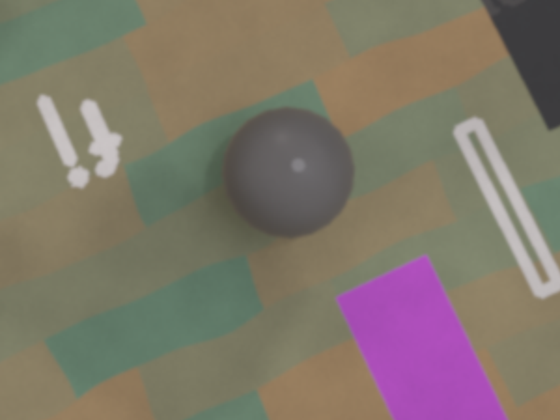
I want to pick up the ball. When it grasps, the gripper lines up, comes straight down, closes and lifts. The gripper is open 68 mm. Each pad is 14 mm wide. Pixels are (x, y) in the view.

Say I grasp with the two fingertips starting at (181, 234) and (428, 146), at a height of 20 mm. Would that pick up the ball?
Yes.
